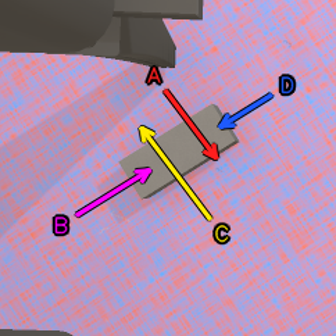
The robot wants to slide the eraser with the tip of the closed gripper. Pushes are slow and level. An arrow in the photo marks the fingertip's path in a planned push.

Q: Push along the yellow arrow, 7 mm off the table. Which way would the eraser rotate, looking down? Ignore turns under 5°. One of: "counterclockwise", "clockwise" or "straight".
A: clockwise
